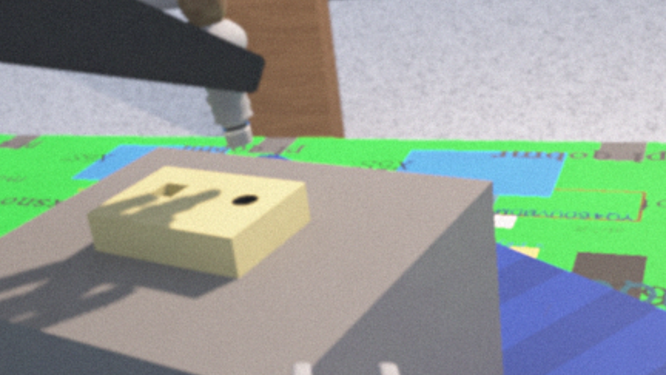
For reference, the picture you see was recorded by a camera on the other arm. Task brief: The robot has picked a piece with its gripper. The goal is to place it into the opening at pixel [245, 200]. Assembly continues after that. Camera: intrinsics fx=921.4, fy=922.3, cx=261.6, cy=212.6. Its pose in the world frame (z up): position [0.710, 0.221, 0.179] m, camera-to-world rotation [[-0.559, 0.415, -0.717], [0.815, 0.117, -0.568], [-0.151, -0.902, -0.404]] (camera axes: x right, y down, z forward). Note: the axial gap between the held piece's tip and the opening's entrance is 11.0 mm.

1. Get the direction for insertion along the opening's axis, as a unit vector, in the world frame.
[0.00, 0.00, -1.00]

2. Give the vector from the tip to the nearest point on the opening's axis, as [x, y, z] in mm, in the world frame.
[12.1, 8.1, 0.0]

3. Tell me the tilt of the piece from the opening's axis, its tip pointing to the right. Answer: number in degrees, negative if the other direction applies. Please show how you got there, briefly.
Tip at (240, 144)
30 mm back along its center line: (213, 40)
If it were straight, that would be at (222, 40)
The difference has a component of 9.3 px to the left
At about 3.69 px/mm, that's 9.3 / 3.69 = 2.5 mm
Its top leans asin(2.5 / 30) = 5° that way, so its tip points to the right
Answer: +5

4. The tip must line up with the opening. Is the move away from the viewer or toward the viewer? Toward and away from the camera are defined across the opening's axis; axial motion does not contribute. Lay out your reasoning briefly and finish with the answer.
Tip at (240, 144), opening at (245, 200)
Gap along the axis ≈ 11.0 mm
Pushed straight in, it lands at (246, 180)
Its miss has a component of 19.5 px away from the viewer
Scale that way ≈ 1.35 px/mm
Offset = 19.5 / 1.35 = 14.4 mm
Answer: toward

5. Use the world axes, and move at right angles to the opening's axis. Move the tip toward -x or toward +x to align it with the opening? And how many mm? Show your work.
Move to the right ≈ -1.4 mm, along [-0.63, 0.78, 0.00]
Move away from the viewer ≈ -14.5 mm, along [-0.78, -0.63, 0.00]
x: -1.4 × -0.63 + -14.5 × -0.78 = 12.2 mm
Answer: +x, 12.2 mm

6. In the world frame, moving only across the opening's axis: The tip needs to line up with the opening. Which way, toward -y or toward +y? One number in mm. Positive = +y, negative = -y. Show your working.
Move to the right ≈ -1.4 mm, along [-0.63, 0.78, 0.00]
Move away from the viewer ≈ -14.5 mm, along [-0.78, -0.63, 0.00]
y: -1.4 × 0.78 + -14.5 × -0.63 = 8.0 mm
Answer: +8.0

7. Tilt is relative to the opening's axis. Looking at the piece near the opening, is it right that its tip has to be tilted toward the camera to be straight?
No

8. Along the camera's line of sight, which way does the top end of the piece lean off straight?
Away from the camera

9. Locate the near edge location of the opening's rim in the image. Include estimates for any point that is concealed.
(245, 205)

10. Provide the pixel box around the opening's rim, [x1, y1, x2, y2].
[231, 194, 259, 206]

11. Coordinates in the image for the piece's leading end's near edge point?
(240, 147)

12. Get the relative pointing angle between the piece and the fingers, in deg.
59°

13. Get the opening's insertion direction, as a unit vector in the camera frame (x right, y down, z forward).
[0.15, 0.90, 0.40]

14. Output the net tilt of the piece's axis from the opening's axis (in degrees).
8°
